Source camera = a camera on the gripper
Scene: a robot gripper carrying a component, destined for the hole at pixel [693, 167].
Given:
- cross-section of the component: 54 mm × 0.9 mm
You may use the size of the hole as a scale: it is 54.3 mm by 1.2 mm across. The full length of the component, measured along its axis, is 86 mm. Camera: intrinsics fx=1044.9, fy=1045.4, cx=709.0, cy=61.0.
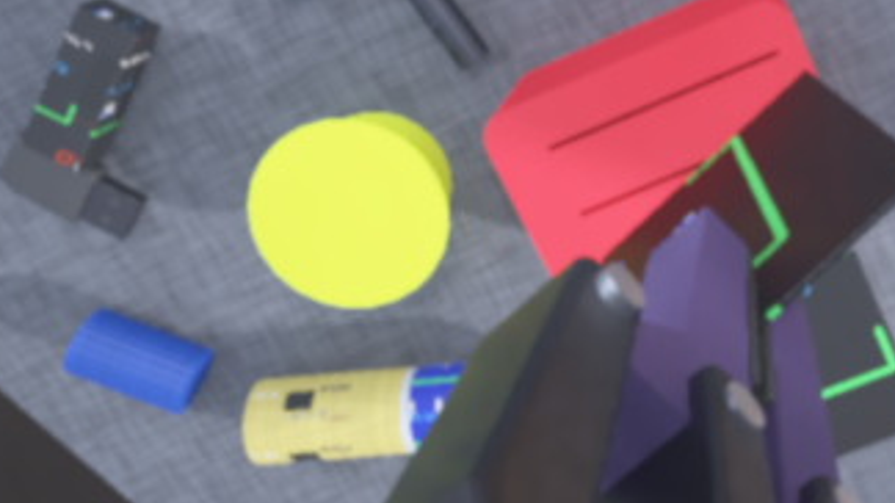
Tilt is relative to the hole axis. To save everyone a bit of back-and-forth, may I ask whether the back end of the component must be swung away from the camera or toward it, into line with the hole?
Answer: Away

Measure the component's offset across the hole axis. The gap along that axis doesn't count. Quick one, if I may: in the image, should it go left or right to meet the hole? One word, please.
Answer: left

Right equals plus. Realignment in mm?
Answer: -2.5 mm

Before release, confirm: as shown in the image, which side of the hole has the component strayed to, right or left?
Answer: Right

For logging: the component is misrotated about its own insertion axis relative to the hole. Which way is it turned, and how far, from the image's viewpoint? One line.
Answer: counterclockwise 18.9 degrees

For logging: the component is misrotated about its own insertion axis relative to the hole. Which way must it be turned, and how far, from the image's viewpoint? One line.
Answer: clockwise 18.9 degrees

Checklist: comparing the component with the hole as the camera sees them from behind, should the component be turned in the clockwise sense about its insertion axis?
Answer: Yes

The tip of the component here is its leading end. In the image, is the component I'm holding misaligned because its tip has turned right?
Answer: No

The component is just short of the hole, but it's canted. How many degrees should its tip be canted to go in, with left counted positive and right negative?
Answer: -4.0°

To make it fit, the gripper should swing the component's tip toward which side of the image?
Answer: Right

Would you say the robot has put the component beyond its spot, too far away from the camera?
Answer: No

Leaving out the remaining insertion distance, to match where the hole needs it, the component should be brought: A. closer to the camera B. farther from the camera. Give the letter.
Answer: B

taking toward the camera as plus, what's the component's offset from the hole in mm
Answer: +8.5 mm
